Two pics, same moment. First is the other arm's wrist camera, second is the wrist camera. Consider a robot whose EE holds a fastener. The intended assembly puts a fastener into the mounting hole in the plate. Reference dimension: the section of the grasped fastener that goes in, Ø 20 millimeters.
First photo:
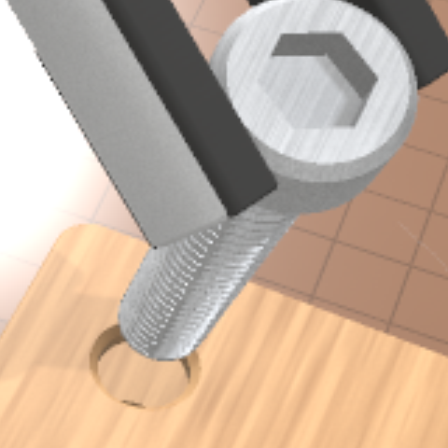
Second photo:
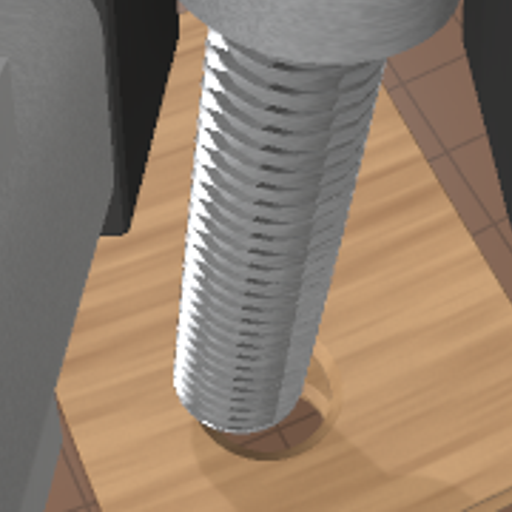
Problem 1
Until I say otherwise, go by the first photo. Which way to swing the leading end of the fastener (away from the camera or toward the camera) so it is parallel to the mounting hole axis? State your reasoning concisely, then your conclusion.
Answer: Leading end at (162, 320)
50 mm back along its center line: (223, 225)
If it were straight, that would be at (205, 163)
The difference has a component of 50.0 px toward the camera
At about 4.15 px/mm, that's 50.0 / 4.15 = 12.0 mm
Its back end leans asin(12.0 / 50) = 14° that way, so its leading end points away from the camera
Final answer: Toward
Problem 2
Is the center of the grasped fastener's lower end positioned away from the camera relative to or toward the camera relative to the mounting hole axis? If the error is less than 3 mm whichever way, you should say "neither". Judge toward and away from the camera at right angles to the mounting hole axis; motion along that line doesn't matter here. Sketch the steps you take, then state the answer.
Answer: The first photo: leading end at (162, 320), mounting hole at (145, 364)
The second photo: leading end at (237, 381), mounting hole at (267, 391)
Let g be the gap along the axis, d the offset away from the first photo's camera, and s the offset to the right in the first photo
s ≈ 1.0 mm
In the first photo it looks 10.1 mm out along the axis: 0.57 g + 0.82 d = 10.1
In the second photo it looks -4.3 mm across the axis (right is positive): -0.91 d - 0.42 s = -4.3
Solving: g = 11.6 mm, d = 4.3 mm
Final answer: Away
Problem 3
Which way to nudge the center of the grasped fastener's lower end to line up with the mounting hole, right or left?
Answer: Left
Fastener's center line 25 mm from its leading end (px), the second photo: (251, 298)
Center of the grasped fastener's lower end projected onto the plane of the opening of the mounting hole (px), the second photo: (241, 399)
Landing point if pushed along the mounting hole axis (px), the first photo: (153, 350)
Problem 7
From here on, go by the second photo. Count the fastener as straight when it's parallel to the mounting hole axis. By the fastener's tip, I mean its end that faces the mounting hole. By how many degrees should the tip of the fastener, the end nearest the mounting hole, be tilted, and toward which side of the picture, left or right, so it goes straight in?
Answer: 7° to the right
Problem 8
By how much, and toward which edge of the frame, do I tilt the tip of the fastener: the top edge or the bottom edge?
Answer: 14° toward the top edge
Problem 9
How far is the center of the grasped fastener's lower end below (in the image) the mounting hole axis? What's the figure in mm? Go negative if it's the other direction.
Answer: 1.6
